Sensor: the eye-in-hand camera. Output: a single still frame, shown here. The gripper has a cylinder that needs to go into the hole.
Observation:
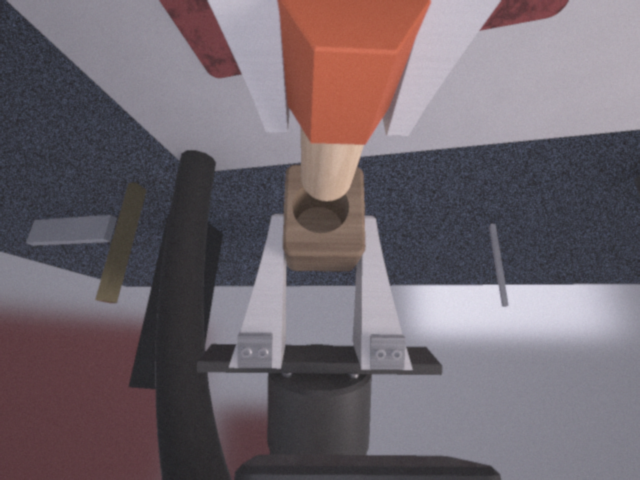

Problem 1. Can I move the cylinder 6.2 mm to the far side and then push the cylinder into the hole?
Not yet. That move goes the wrong way. Tilt the cylinder's tail end 2° to the far side, pivoting on its tip. Shift the cylinder 6.2 mm to the near side. Then push it straight in.
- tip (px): [326, 177]
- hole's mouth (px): [320, 206]
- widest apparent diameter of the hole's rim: 57 px
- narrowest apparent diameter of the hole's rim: 52 px
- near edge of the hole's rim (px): [317, 233]
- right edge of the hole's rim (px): [349, 209]
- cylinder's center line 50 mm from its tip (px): [338, 101]
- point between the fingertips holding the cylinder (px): [336, 123]
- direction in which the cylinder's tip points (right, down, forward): [-0.04, 0.26, 0.96]
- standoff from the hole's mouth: 18.5 mm
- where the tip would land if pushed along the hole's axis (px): [324, 194]
